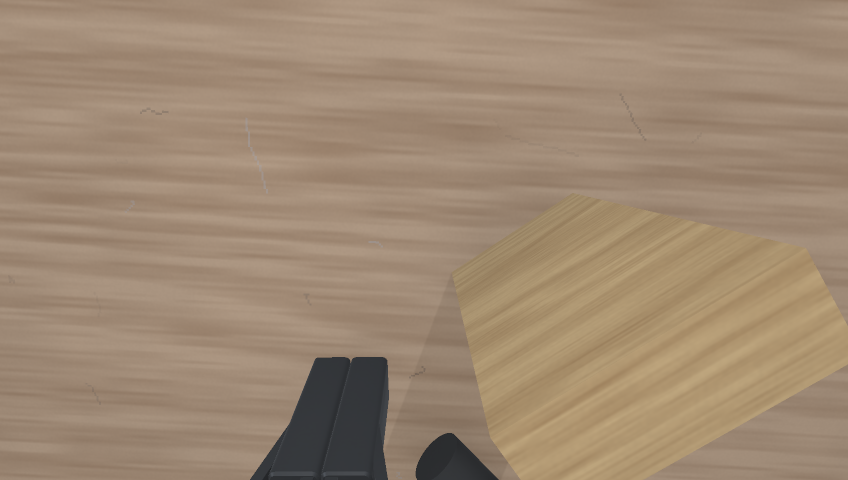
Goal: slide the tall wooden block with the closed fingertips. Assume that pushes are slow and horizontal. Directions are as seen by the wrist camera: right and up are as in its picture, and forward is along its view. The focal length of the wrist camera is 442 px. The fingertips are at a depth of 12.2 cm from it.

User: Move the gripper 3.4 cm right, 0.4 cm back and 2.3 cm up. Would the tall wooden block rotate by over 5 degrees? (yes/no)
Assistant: no
